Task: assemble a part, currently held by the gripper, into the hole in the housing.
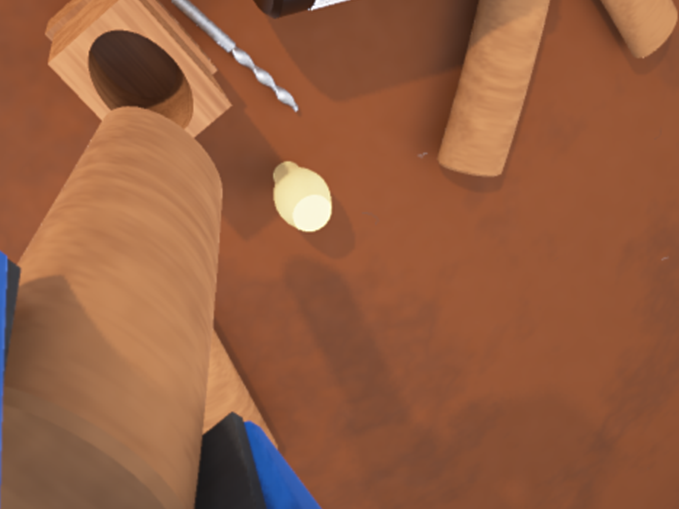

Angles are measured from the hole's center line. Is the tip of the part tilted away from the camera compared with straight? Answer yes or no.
yes

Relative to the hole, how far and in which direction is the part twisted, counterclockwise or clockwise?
It's twisted 7° counterclockwise.

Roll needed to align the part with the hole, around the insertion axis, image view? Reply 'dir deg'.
cw 7

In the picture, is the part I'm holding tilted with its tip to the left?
No

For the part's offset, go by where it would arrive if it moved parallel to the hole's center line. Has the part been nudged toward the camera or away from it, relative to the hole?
Away from it

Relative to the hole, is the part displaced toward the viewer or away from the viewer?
Away from the viewer
